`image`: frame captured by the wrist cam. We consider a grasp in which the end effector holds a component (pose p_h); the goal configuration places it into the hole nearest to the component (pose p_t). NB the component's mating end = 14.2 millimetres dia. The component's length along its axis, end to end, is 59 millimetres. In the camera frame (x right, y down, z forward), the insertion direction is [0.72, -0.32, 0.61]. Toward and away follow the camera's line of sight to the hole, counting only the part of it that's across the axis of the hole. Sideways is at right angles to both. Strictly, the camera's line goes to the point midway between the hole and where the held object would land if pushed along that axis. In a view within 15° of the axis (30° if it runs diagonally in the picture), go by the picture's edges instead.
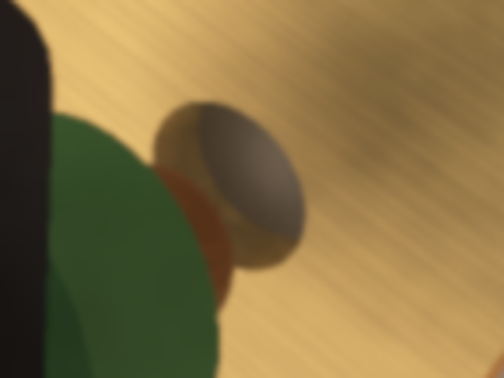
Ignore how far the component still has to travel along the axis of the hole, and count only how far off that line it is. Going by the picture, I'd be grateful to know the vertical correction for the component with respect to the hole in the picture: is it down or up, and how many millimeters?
Up, 1.3 mm
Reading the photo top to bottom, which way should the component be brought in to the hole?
Toward the top
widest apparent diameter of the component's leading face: 167 px
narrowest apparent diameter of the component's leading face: 113 px
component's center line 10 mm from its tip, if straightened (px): (89, 298)
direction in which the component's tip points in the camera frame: [0.77, -0.20, 0.61]
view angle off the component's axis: 46°
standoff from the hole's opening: 10.7 mm
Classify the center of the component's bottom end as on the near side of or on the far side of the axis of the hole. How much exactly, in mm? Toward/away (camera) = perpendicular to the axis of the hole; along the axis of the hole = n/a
1.4 mm to the near side
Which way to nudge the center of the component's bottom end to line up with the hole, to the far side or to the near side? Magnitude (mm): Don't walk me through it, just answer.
1.4 mm to the far side
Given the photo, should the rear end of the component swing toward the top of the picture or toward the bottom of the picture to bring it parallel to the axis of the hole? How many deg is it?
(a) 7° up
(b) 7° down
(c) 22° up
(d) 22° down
b
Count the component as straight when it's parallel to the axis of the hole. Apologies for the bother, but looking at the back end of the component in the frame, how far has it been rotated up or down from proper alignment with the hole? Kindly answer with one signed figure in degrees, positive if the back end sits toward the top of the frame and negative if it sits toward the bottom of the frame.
+7°
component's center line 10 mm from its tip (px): (83, 282)
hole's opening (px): (225, 186)
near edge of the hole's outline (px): (281, 147)
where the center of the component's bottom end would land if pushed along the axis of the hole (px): (243, 192)
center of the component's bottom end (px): (168, 244)
